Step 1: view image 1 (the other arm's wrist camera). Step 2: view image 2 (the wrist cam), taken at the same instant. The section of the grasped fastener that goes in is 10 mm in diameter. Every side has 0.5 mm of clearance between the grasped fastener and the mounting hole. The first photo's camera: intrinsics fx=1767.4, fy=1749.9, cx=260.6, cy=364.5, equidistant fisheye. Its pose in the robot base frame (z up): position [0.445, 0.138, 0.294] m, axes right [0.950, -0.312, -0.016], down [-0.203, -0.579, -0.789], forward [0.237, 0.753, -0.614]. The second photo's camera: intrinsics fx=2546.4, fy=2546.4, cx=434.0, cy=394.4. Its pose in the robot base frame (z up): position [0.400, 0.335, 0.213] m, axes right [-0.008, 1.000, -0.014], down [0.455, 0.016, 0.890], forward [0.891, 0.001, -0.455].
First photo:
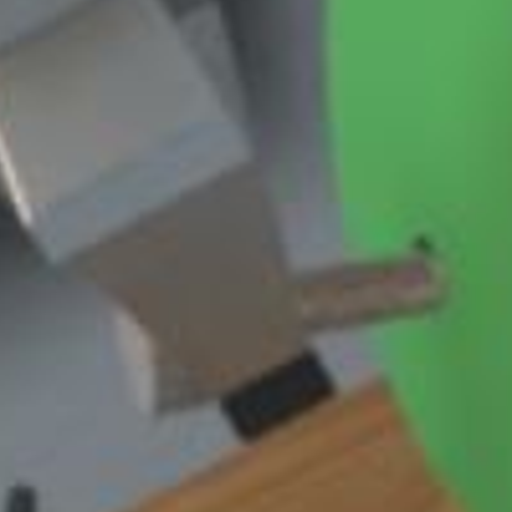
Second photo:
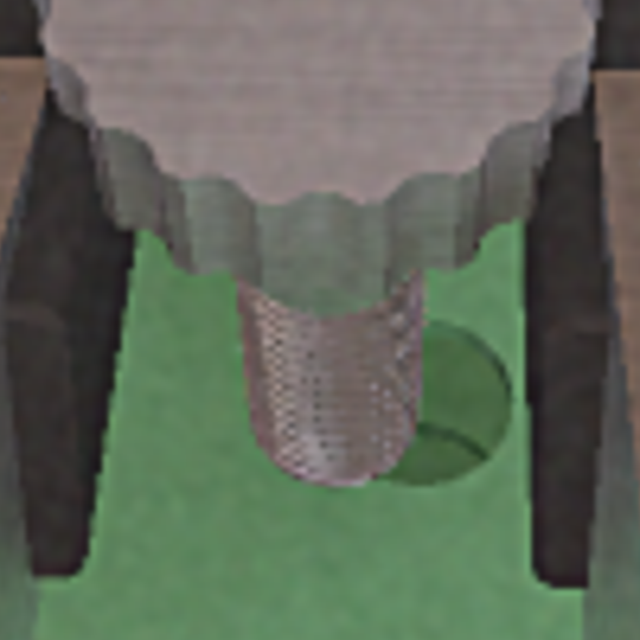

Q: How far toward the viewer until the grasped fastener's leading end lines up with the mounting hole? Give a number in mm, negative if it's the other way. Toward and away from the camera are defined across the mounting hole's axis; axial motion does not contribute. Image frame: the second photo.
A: -1
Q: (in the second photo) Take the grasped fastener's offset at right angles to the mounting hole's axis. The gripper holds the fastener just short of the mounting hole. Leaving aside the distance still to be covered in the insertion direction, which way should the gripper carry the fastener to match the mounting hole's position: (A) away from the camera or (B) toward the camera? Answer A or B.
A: A
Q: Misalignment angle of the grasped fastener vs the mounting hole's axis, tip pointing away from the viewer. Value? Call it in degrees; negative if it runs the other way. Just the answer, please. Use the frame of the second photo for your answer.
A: 1
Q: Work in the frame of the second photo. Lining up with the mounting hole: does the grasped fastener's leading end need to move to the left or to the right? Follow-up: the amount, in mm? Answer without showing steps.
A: right, 5 mm
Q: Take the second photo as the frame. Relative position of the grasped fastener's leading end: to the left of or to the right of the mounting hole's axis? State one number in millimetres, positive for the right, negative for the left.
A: -5
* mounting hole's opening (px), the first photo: [426, 270]
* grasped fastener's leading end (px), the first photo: [431, 281]
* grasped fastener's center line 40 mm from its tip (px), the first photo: [163, 329]
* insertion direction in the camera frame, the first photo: [0.95, -0.20, 0.24]
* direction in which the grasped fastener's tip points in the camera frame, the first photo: [0.95, -0.18, 0.24]
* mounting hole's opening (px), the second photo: [419, 400]
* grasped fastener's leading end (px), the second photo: [335, 414]
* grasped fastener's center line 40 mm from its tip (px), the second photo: [320, 19]
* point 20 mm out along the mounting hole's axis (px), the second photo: [420, 224]
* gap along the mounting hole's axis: 1 mm
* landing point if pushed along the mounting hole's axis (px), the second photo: [335, 425]
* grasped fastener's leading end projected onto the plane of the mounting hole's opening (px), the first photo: [440, 279]
